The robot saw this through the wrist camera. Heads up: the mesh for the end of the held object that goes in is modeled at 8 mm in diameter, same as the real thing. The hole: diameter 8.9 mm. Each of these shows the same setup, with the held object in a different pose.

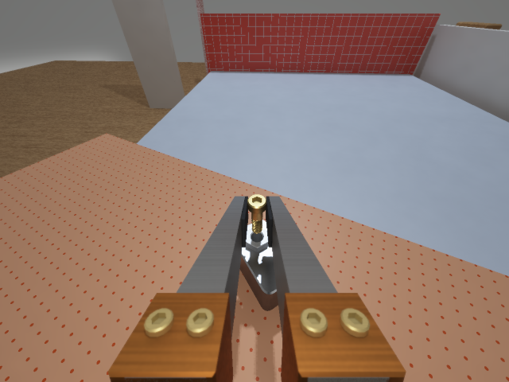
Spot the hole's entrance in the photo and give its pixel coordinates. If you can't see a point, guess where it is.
x=257, y=236
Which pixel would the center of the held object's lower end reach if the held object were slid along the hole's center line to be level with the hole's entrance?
x=257, y=236

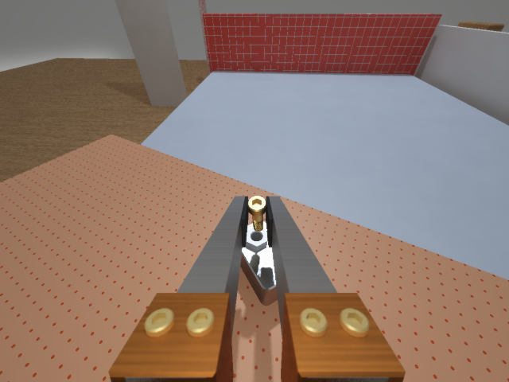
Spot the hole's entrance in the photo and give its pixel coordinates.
x=256, y=235
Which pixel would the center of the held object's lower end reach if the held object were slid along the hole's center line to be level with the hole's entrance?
x=258, y=239

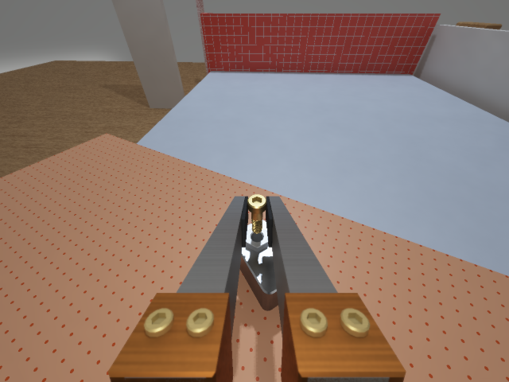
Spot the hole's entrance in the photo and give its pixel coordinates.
x=257, y=236
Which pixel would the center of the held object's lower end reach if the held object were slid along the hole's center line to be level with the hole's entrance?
x=257, y=236

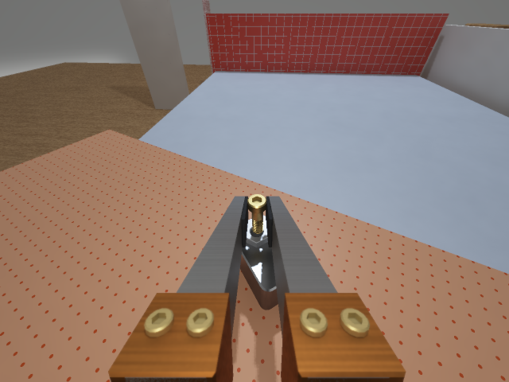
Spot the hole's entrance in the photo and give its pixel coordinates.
x=256, y=231
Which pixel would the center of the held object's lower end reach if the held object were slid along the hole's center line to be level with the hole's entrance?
x=257, y=229

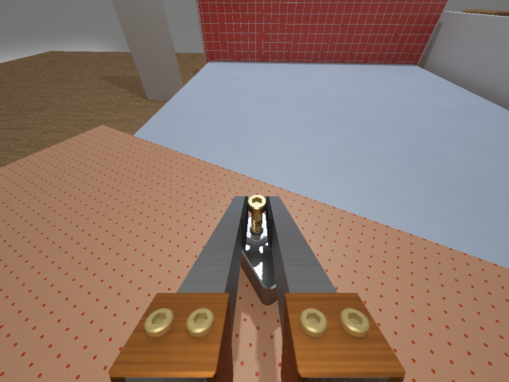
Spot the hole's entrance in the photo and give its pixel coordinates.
x=256, y=229
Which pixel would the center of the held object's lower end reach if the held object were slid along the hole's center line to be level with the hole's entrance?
x=256, y=229

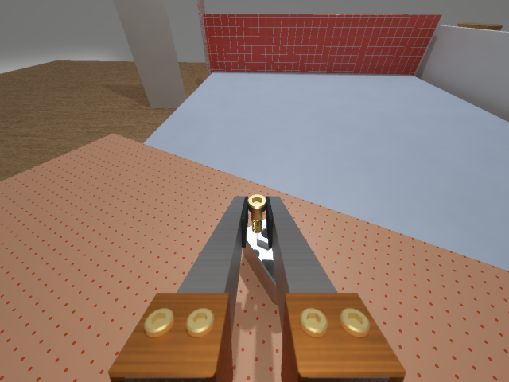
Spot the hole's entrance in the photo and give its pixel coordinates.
x=267, y=232
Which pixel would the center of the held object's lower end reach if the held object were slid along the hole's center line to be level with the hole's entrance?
x=257, y=237
